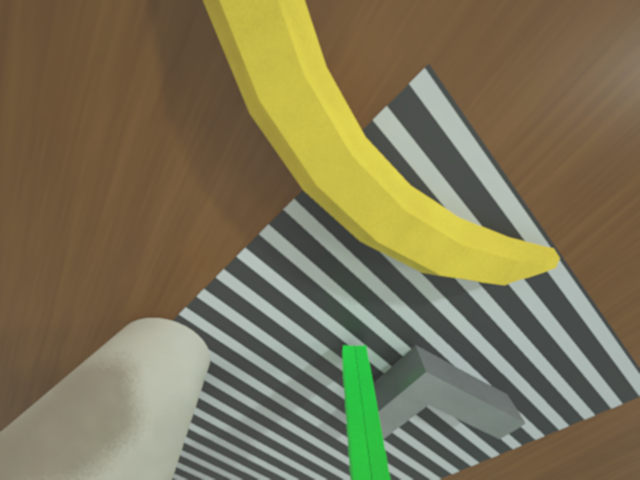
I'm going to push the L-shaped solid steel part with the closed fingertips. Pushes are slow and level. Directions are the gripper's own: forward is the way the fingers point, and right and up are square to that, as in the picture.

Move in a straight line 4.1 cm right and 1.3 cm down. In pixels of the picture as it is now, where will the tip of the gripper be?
[428, 372]

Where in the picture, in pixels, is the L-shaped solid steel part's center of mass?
[428, 398]

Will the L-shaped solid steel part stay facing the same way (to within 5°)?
No

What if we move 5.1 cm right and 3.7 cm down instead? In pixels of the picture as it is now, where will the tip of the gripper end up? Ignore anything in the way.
[437, 400]

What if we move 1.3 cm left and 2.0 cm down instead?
[329, 381]

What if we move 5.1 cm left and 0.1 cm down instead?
[260, 357]
